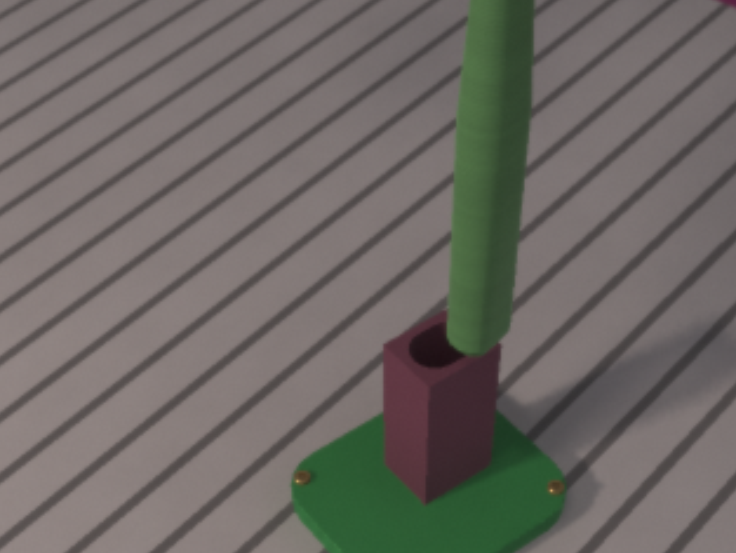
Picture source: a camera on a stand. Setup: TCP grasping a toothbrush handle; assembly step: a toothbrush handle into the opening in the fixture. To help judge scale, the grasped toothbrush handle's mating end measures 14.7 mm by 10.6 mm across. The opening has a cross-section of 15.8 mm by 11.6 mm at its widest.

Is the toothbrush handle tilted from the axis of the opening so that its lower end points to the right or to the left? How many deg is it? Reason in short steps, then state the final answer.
Lower end at [477, 342]
50 mm back along its center line: [491, 146]
If it were straight, that would be at [492, 146]
The difference has a component of 0.4 px to the left
At about 5.58 px/mm, that's 0.4 / 5.58 = 0.1 mm
Its top leans asin(0.1 / 50) = 0° that way
=> 0°
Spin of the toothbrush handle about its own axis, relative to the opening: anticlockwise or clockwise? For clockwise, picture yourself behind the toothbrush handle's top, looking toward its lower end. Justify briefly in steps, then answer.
Across its lower end, its midline runs from [466, 335] to [489, 349]
Matched to the opening, that would run from [468, 334] to [487, 351]
So it's rolled about 11° anticlockwise
=> anticlockwise
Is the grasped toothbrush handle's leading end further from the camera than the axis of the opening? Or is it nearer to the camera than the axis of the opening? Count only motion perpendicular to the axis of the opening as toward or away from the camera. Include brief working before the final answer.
Lower end at [477, 342], opening at [442, 344]
Gap along the axis ≈ 9.3 mm
Pushed straight in, it lands at [475, 372]
Its miss has a component of 26.5 px nearer to the camera
Scale that way ≈ 3.34 px/mm
Offset = 26.5 / 3.34 = 7.9 mm
=> nearer
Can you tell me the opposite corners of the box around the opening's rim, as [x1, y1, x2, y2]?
[408, 321, 475, 368]
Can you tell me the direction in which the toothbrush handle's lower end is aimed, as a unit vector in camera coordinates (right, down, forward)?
[0.03, 0.58, 0.81]
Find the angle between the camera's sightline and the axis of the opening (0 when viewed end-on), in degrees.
44°
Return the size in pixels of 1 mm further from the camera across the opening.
3.3
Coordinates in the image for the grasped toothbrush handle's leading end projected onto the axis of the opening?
[443, 314]
